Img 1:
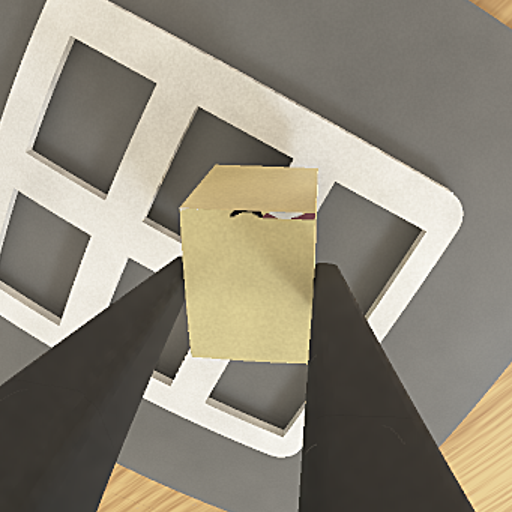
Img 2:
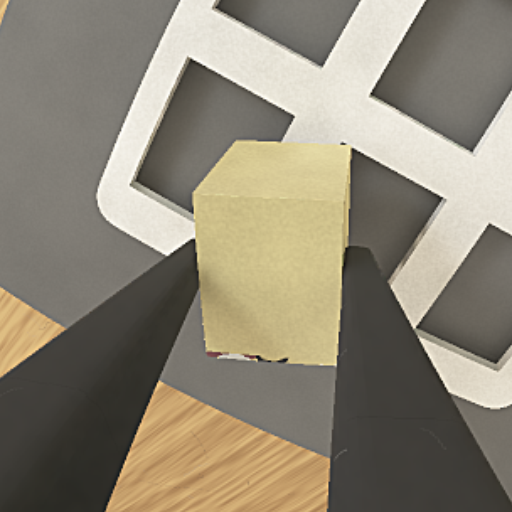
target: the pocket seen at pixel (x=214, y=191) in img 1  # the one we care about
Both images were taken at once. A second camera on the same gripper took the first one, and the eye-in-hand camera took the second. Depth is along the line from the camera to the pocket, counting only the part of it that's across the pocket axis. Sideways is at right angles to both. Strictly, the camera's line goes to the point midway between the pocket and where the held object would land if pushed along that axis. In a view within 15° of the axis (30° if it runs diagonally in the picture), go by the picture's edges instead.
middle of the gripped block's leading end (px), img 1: (266, 230)
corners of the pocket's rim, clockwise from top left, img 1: (197, 105), (294, 158), (232, 270), (142, 221)
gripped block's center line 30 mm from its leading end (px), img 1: (251, 277)
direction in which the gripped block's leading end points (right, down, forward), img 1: [-0.04, -0.26, 0.96]
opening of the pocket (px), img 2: (357, 233)
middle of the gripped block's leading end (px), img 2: (292, 213)
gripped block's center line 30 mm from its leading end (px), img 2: (274, 269)
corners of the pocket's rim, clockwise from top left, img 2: (341, 141), (447, 199), (371, 314), (271, 264)
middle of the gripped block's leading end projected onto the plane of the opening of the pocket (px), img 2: (296, 201)
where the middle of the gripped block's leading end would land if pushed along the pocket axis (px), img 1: (268, 220)
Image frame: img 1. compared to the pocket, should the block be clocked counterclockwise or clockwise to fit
clockwise
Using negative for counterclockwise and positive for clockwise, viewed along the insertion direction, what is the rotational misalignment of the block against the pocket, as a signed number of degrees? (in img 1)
-27°
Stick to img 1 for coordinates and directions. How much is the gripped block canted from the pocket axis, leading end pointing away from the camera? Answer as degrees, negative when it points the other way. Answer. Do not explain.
0
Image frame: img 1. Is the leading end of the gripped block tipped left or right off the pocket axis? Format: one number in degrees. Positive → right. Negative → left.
0
